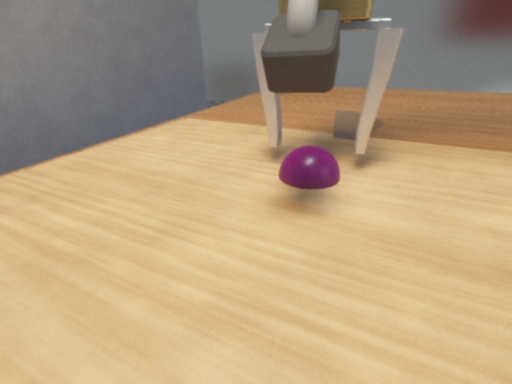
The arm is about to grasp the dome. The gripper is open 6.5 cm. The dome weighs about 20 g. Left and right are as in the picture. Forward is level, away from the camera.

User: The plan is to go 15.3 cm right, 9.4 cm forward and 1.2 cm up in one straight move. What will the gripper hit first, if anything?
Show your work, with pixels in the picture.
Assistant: Path of the gripper's tip: [315, 146] to [434, 108]
Height above the table: 1.6 cm to 2.9 cm
After 10.3 cm, a finger hits the solid steel wedge at [356, 119].
Answer: The solid steel wedge
